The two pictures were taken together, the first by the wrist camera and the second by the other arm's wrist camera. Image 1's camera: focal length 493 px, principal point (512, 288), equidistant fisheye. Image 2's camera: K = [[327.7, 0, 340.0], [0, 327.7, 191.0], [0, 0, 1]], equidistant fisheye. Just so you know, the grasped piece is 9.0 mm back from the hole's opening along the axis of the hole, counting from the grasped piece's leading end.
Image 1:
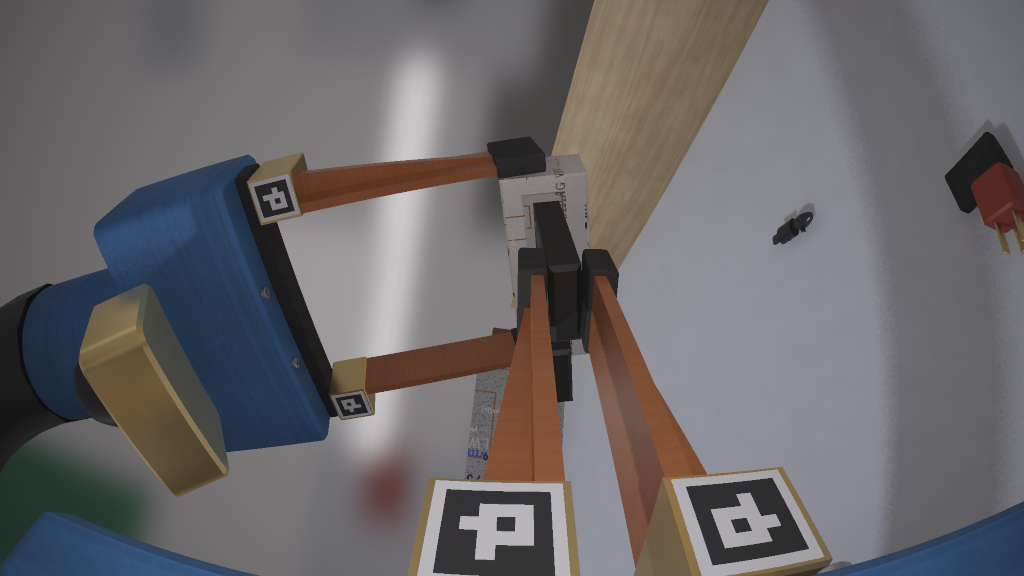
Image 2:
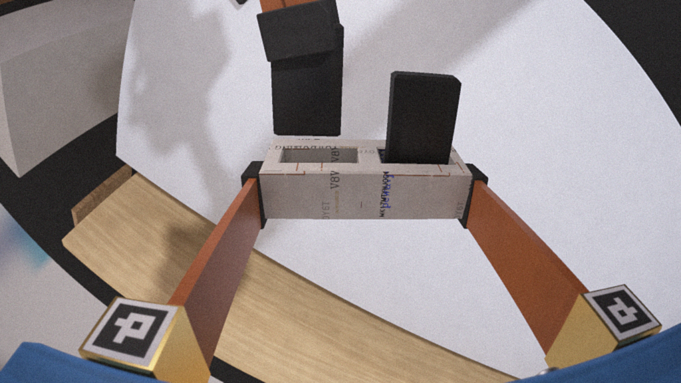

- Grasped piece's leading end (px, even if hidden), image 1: (547, 234)
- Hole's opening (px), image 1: (546, 234)
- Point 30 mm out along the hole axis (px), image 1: (553, 278)
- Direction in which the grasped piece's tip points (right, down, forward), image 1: [-0.06, -0.56, 0.83]
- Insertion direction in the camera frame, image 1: [-0.02, -0.55, 0.84]
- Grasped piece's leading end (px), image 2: (307, 133)
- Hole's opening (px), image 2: (320, 153)
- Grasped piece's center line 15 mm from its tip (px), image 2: (307, 96)
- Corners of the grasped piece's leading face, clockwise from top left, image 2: (280, 130), (337, 131), (337, 136), (277, 135)
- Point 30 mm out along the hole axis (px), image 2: (319, 80)
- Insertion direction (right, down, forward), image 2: [-0.01, 0.84, 0.54]
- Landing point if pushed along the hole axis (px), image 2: (308, 153)
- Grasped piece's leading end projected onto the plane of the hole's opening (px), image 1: (545, 222)
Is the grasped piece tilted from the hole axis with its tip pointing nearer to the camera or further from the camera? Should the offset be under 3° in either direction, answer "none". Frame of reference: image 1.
none
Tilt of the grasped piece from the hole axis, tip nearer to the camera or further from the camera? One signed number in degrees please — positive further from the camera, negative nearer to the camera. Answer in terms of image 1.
-1
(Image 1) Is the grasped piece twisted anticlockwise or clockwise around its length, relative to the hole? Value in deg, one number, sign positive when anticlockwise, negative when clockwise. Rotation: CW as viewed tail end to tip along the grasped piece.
-1
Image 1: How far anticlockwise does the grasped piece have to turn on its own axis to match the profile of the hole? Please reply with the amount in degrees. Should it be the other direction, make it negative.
1
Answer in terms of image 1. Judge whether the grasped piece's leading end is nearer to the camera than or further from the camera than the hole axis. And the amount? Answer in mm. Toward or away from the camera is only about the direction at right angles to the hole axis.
4.6 mm nearer
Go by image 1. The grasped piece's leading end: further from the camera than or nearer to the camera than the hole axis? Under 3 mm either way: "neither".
Nearer
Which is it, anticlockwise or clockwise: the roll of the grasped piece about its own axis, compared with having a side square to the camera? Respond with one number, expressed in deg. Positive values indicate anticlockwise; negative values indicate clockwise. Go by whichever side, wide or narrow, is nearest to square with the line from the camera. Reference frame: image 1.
-10
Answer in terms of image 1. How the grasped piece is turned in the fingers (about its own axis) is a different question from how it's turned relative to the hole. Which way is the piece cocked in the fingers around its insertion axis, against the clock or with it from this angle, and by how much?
Against the clock, 5°
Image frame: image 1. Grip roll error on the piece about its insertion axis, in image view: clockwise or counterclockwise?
counterclockwise
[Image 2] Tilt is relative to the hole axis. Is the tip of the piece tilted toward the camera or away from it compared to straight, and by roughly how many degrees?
Toward the camera, 2°
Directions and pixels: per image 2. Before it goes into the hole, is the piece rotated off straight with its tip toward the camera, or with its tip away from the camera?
It's rotated with its tip toward the camera.
